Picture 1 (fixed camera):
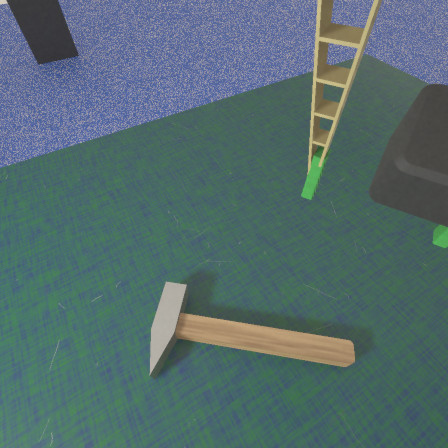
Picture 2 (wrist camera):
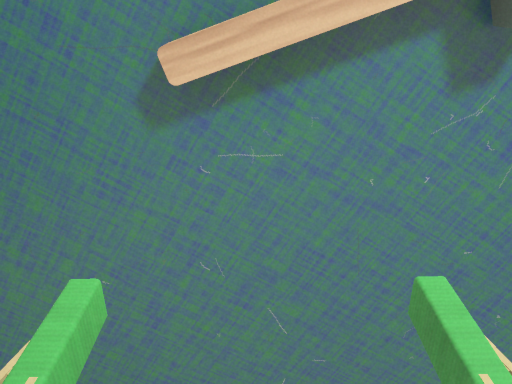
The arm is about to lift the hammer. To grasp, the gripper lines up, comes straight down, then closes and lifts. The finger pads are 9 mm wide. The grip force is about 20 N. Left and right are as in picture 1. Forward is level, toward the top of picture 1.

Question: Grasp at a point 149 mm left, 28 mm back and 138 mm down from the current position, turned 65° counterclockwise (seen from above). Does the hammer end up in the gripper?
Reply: Yes
